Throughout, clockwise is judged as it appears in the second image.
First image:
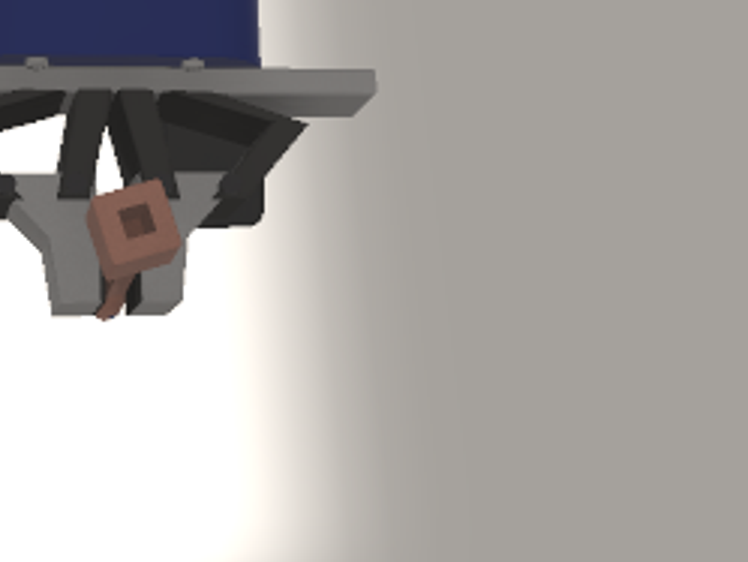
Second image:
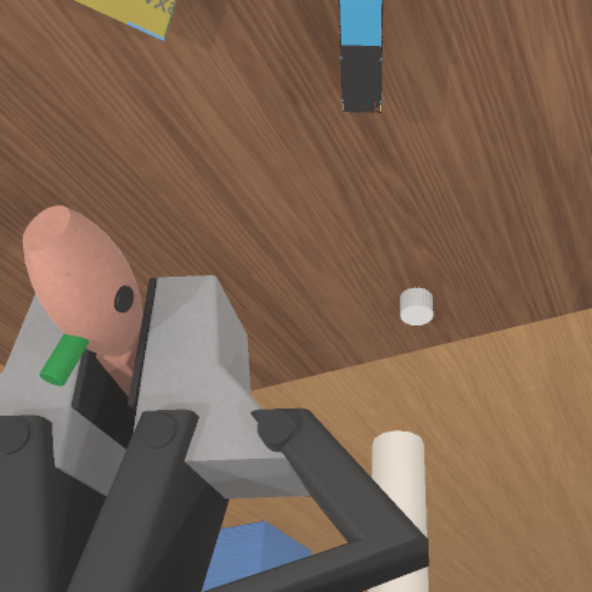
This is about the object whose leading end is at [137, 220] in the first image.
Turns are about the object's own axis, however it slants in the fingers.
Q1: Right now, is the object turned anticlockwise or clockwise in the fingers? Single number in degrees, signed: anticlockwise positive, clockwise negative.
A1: -16
